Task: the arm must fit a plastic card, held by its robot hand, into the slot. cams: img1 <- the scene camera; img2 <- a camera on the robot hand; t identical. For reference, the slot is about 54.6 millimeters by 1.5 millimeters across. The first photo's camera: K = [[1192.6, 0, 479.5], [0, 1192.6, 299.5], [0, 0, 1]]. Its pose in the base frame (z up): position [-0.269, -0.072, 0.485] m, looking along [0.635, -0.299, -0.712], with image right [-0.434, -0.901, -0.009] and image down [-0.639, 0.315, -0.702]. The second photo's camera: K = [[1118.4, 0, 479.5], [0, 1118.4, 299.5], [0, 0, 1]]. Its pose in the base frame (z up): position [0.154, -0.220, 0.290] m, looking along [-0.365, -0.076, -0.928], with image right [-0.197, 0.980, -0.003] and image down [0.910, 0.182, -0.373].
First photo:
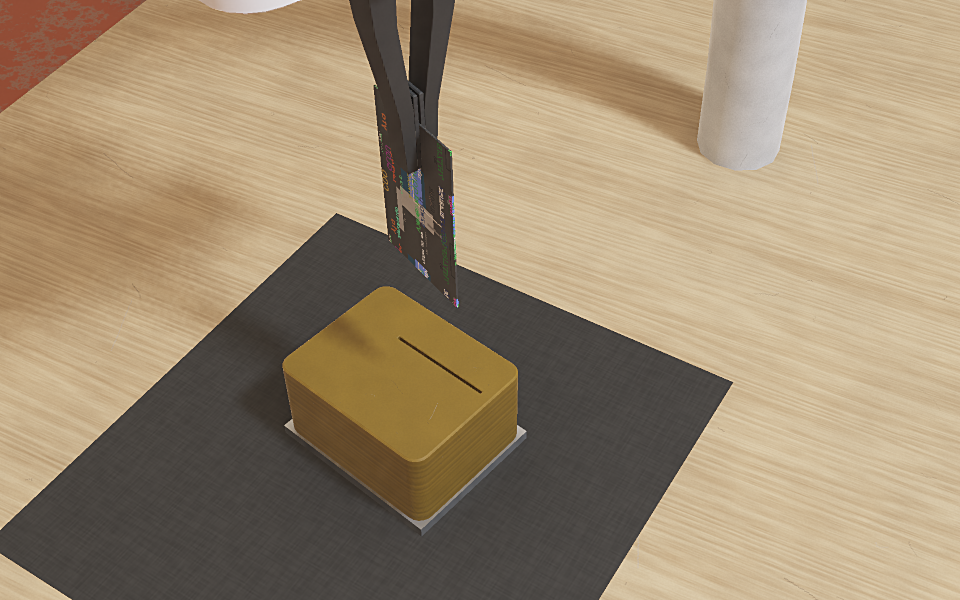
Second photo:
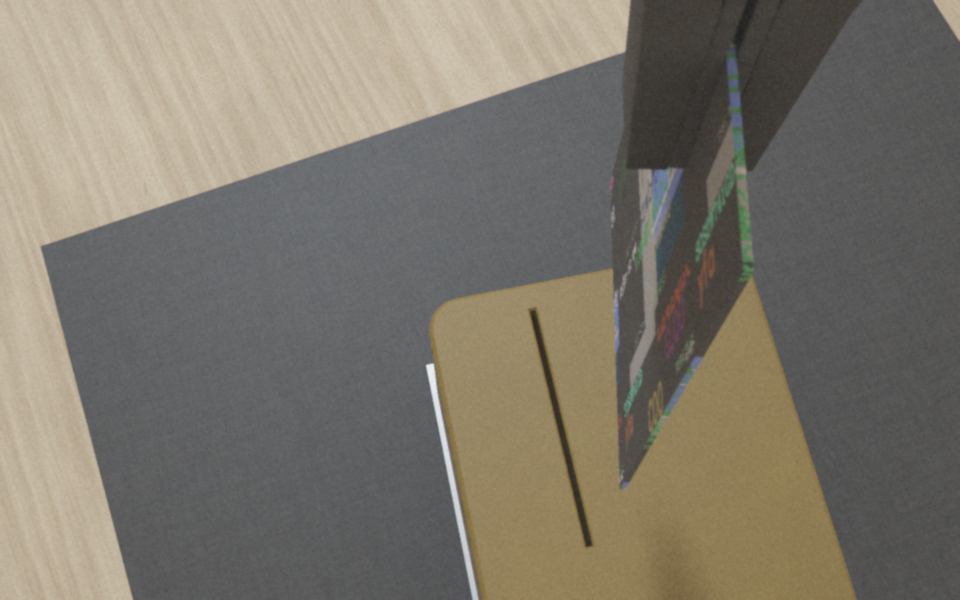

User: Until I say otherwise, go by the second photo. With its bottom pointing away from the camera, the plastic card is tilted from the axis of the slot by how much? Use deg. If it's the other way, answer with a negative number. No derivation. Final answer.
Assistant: -0.3
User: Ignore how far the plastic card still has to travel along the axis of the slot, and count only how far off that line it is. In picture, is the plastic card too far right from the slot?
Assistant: Yes
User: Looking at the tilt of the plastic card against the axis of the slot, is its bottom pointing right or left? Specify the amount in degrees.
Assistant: Left, 0.6°
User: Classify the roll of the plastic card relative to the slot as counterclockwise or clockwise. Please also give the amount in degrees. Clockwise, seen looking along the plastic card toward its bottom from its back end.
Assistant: Clockwise, 12.5°
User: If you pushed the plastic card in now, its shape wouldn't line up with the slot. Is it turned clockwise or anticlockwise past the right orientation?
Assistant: It's turned clockwise past it.
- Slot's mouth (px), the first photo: [438, 363]
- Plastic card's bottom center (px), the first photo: [422, 272]
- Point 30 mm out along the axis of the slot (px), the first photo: [436, 321]
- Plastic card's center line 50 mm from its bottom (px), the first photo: [416, 186]
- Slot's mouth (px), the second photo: [559, 423]
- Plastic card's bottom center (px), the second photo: [617, 328]
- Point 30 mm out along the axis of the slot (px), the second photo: [569, 381]
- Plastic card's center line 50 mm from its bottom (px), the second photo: [666, 187]
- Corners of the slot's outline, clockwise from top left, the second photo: [530, 313], [536, 311], [592, 542], [585, 543]
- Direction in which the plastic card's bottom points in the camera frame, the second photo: [-0.01, 0.37, 0.93]
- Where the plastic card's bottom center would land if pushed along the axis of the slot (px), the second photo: [584, 429]
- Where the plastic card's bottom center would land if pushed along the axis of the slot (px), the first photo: [428, 367]
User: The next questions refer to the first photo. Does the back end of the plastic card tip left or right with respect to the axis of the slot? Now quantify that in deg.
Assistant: Left, 0.4°
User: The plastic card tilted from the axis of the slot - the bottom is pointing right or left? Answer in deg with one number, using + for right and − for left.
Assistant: 0.4
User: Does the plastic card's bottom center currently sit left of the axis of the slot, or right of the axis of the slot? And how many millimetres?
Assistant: Left, 5 mm
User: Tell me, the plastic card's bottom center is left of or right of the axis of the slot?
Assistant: Left
